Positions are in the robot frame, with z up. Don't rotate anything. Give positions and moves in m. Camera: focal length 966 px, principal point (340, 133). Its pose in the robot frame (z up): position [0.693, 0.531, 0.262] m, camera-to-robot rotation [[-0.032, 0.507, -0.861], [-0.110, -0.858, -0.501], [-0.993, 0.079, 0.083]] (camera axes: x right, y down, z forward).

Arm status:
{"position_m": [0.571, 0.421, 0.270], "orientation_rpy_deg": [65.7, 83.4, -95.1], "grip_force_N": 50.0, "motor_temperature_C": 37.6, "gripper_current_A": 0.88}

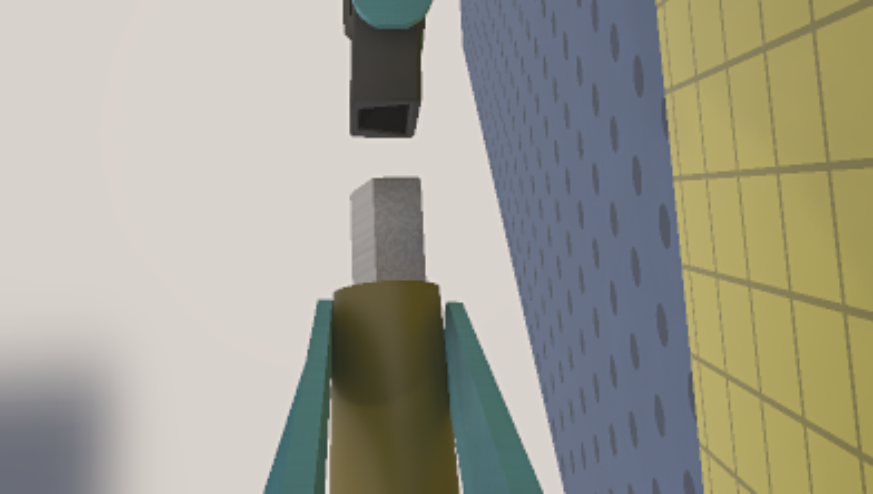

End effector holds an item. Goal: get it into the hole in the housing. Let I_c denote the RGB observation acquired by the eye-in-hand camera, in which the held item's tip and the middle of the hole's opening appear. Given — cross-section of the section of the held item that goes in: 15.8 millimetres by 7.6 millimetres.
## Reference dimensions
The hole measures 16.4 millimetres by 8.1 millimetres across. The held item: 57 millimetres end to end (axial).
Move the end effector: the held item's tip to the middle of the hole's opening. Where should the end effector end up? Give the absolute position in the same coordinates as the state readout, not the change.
[0.567, 0.432, 0.269]
